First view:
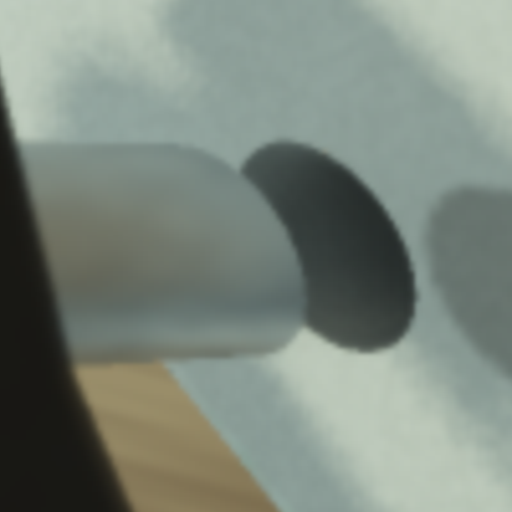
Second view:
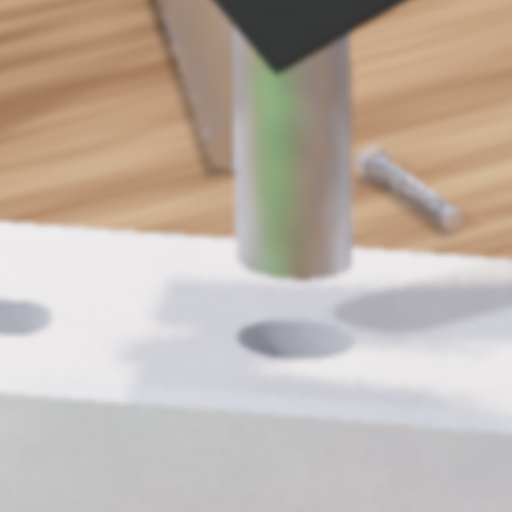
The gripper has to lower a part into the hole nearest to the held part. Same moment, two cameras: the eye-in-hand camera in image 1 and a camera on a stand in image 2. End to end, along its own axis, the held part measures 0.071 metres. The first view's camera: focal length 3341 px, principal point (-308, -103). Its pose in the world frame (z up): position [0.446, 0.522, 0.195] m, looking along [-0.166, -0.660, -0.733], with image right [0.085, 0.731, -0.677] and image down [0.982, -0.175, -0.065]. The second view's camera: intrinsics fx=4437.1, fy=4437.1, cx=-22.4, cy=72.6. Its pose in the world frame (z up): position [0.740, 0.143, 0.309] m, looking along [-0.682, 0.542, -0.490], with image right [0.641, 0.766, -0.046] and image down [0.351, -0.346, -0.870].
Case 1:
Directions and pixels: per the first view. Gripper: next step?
It's lined up and straight, so slide it straight in.
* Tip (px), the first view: (216, 248)
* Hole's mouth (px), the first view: (323, 245)
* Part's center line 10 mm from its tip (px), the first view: (101, 250)
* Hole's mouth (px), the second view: (295, 339)
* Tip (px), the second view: (294, 261)
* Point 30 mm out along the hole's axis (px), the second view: (292, 104)
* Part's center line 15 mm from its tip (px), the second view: (293, 143)
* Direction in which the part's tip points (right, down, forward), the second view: [0.05, 0.87, 0.49]
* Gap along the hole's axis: 10.2 mm
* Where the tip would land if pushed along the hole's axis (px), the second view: (295, 339)
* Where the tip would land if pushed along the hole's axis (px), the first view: (323, 246)
